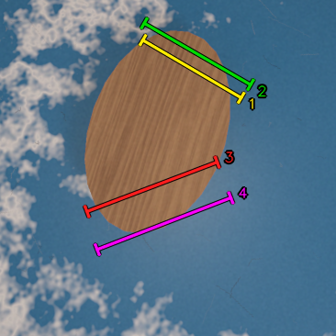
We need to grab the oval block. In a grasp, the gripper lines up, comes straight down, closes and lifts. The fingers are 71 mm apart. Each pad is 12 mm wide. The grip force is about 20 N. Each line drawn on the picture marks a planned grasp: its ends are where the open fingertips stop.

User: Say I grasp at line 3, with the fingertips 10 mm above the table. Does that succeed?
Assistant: No.
